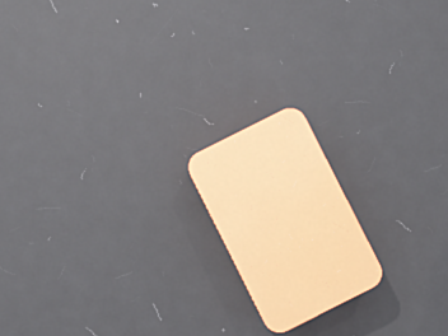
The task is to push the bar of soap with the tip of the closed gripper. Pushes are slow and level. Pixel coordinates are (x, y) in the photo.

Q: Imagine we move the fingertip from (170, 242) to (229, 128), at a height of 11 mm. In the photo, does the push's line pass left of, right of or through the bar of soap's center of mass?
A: Left of it

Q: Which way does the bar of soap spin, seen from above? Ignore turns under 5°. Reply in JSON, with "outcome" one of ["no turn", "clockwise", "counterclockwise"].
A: {"outcome": "clockwise"}
